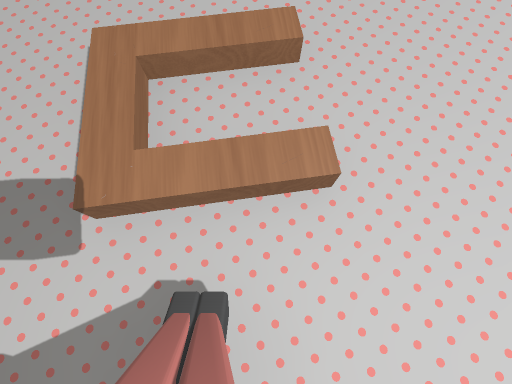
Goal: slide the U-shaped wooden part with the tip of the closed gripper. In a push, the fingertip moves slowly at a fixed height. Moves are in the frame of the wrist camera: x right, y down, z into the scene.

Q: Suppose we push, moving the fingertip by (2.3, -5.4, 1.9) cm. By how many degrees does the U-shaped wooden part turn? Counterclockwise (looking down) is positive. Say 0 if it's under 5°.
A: 11

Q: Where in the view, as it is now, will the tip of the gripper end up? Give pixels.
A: (264, 159)

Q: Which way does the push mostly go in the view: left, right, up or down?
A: up

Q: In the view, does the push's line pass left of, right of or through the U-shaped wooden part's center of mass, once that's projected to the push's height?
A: Right of it

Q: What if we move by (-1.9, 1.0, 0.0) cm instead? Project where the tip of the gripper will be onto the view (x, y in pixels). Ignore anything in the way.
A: (148, 329)

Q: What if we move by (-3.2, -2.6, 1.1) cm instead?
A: (128, 226)

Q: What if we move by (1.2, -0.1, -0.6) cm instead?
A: (234, 307)

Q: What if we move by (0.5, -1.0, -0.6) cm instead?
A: (214, 278)
